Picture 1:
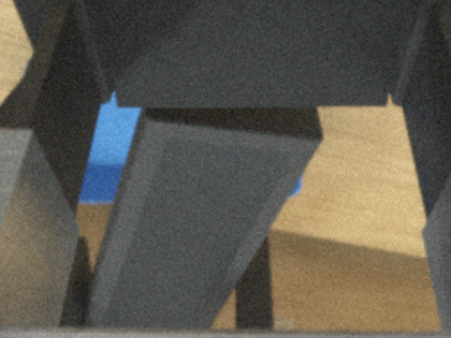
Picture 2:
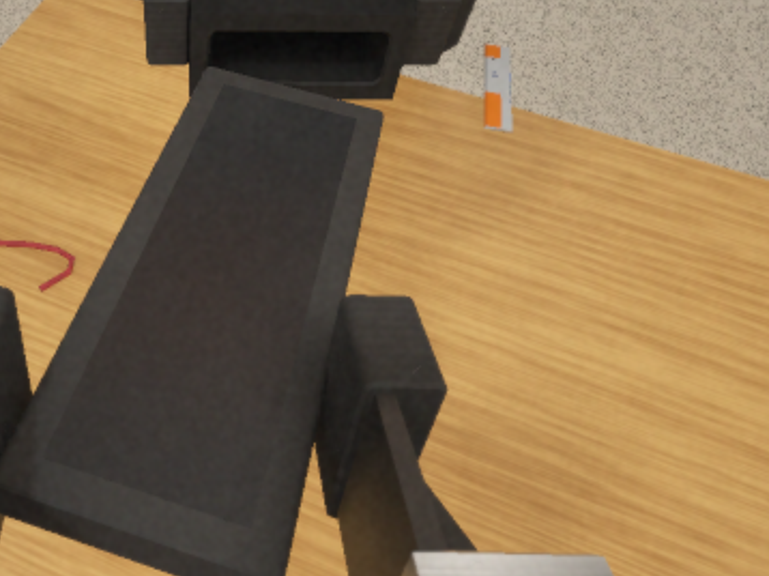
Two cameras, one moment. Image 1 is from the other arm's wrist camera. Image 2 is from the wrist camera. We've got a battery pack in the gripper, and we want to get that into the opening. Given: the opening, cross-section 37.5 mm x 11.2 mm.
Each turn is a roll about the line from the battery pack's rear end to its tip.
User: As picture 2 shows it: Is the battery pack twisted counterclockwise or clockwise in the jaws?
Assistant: Clockwise
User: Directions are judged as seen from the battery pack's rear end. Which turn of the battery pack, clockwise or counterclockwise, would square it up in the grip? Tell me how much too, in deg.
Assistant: 4° counterclockwise
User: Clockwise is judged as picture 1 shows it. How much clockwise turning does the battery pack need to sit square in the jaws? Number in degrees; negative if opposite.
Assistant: 4
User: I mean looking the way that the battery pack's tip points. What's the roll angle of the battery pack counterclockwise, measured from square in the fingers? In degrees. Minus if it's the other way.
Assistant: -4
